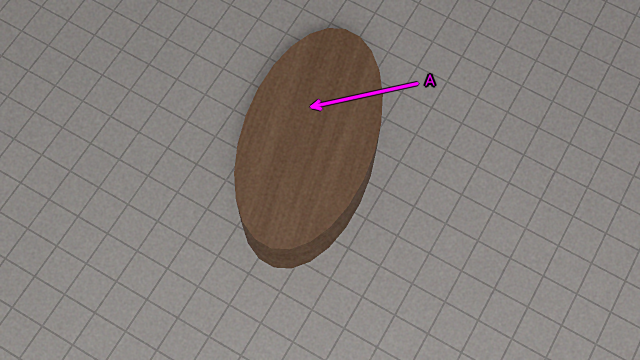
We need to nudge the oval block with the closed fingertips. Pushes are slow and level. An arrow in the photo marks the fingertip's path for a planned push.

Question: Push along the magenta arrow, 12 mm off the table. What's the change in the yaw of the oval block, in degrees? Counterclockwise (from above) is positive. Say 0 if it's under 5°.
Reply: 28
